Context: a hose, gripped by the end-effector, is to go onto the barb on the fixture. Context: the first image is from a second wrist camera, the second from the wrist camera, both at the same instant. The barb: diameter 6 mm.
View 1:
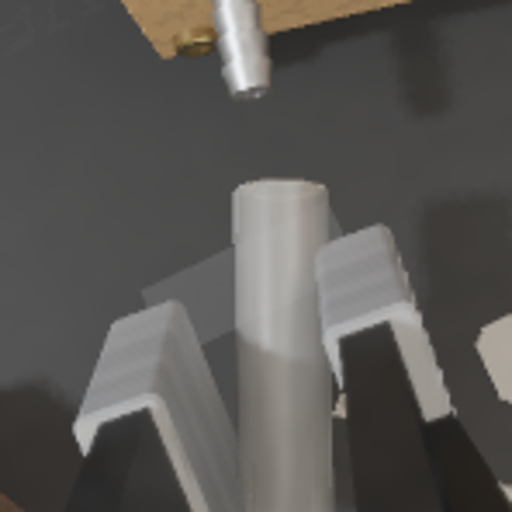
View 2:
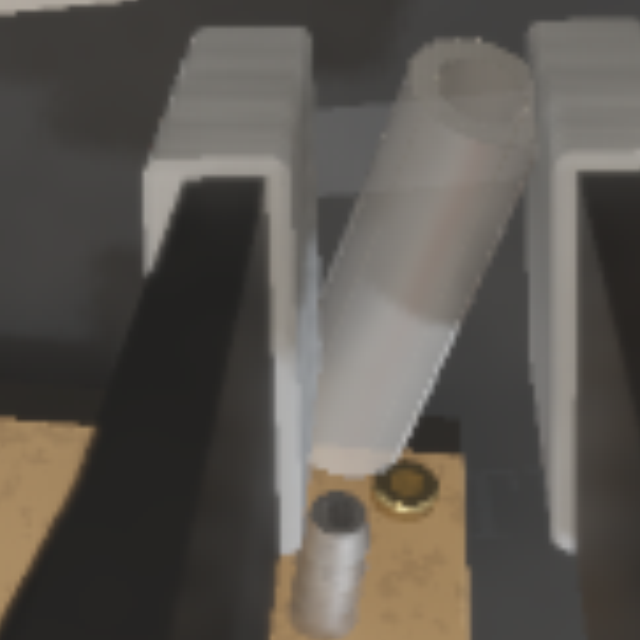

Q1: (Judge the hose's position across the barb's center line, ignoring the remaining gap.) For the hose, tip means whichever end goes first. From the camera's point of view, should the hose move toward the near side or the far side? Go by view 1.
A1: Toward the far side.
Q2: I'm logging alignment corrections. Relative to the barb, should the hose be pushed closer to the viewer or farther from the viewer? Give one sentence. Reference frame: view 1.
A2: It should be pushed farther from the viewer.
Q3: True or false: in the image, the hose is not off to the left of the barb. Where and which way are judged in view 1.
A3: True
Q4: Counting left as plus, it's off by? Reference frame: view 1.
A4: -1.0 mm
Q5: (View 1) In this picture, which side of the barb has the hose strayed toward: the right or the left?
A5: It has strayed toward the right.
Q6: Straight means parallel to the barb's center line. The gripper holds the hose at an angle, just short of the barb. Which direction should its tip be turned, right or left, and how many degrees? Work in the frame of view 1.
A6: Left, 10 degrees
